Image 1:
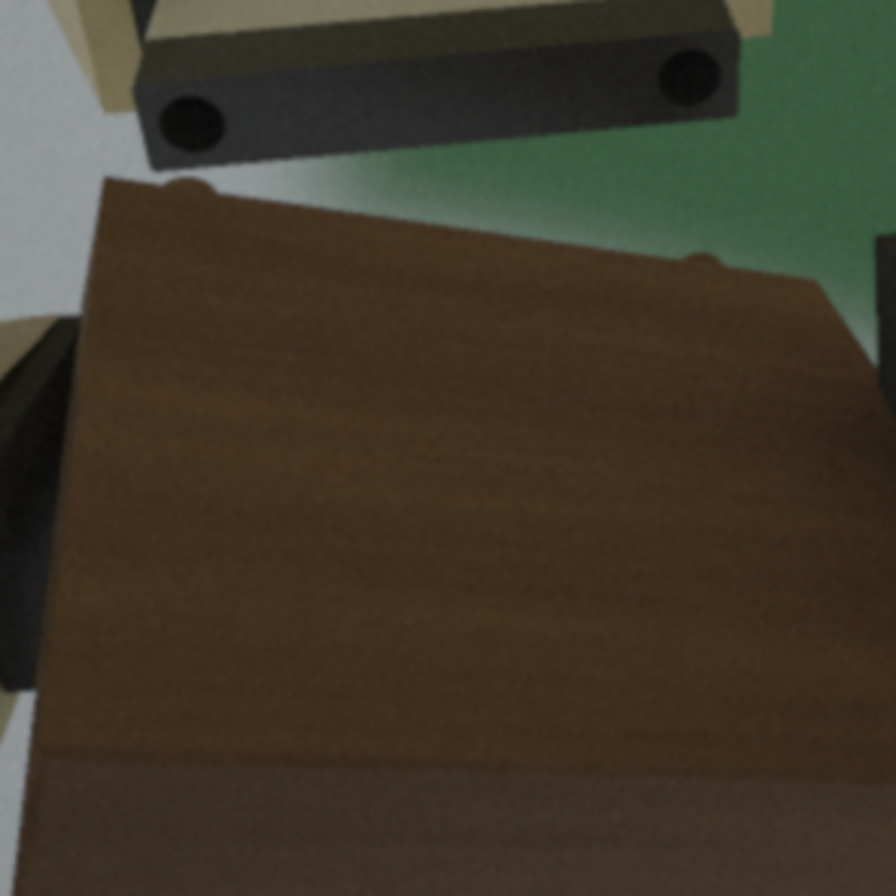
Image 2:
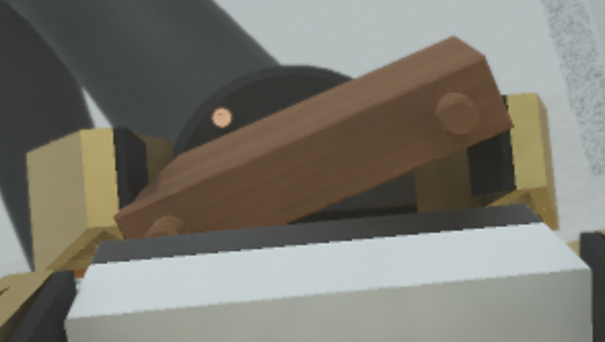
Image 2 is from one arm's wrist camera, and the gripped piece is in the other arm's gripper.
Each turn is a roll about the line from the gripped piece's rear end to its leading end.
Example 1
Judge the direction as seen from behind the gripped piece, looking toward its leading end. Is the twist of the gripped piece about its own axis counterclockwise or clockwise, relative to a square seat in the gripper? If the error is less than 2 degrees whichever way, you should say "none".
Clockwise
